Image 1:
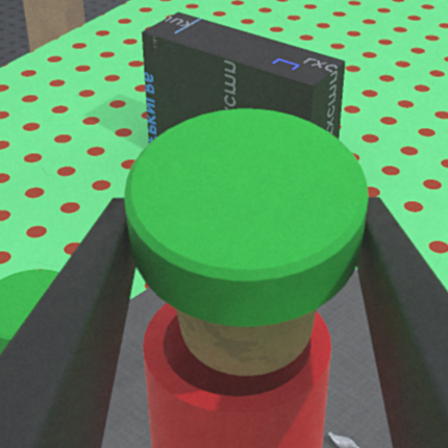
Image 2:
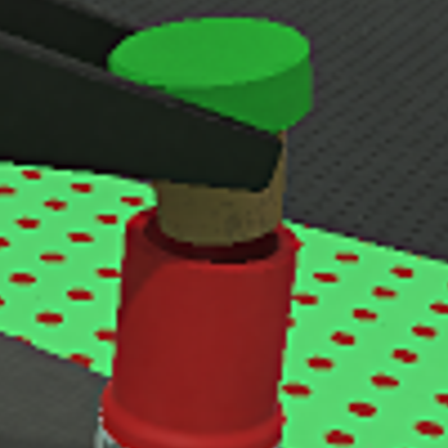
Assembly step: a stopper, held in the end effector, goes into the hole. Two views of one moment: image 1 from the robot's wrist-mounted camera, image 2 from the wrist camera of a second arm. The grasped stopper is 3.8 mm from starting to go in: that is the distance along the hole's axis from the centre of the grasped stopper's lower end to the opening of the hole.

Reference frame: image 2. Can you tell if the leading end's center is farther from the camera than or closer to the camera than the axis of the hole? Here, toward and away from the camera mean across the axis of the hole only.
closer

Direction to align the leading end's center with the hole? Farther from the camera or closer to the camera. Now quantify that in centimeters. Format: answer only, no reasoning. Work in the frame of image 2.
farther, 0.13 cm

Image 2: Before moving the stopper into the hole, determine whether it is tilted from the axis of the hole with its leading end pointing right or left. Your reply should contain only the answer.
right

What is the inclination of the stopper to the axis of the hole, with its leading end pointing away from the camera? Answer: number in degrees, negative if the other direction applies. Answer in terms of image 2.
2

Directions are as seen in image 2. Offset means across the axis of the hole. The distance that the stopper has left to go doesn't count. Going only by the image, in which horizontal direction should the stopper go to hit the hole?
Leftward
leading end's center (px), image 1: (246, 320)
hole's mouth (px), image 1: (237, 340)
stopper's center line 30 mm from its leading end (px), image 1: (246, 185)
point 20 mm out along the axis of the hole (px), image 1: (237, 243)
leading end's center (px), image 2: (221, 218)
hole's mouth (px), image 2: (212, 235)
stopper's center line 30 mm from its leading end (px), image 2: (208, 51)
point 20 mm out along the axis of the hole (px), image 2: (224, 126)
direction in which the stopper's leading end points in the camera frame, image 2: [0.07, 0.88, 0.47]
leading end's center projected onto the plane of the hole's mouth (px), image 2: (218, 239)
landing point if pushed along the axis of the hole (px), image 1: (246, 337)

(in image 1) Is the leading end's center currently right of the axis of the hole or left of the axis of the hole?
right

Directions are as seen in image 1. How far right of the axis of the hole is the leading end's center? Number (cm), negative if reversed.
0.15

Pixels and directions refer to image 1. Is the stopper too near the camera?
No

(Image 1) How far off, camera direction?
0.8 mm too far from the camera.
